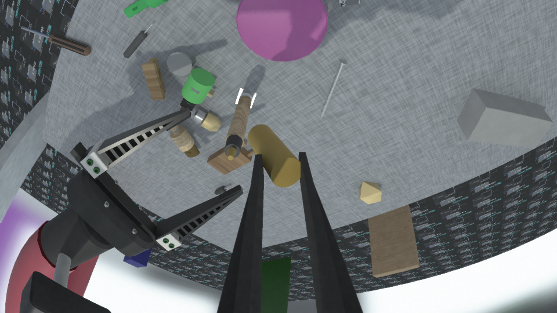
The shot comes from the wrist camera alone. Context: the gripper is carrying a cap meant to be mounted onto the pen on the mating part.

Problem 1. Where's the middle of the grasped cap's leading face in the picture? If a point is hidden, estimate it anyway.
(260, 136)
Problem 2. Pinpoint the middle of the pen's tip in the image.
(230, 157)
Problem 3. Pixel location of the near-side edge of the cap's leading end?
(262, 124)
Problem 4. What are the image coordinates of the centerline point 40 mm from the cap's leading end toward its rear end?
(281, 165)
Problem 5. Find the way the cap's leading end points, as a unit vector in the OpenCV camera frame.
[-0.33, -0.44, 0.84]
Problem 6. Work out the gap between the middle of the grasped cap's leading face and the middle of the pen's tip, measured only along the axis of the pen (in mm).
3 mm
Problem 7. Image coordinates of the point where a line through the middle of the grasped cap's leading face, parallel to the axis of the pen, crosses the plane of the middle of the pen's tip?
(260, 134)
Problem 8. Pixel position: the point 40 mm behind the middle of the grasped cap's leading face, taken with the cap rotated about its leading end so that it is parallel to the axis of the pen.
(257, 171)
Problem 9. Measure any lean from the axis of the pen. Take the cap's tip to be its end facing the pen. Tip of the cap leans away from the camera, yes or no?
Yes
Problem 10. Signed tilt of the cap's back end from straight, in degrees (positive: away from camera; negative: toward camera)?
-6.4°
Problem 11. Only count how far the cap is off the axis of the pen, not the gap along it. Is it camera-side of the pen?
Yes.
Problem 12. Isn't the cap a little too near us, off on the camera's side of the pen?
Yes
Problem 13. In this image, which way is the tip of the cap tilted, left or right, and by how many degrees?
Left, 16.6 degrees
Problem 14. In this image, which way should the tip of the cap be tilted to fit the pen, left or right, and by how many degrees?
Right, 16.6 degrees
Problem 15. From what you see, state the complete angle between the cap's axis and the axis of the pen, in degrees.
17.7 degrees
